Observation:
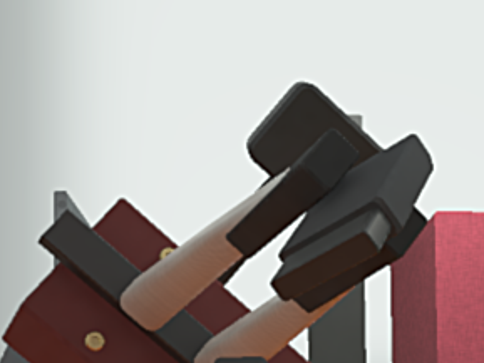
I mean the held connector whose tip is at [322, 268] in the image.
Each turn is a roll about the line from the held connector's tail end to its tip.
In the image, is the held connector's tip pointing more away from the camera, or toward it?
toward

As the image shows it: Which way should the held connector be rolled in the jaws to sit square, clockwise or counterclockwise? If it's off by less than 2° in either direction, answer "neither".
counterclockwise
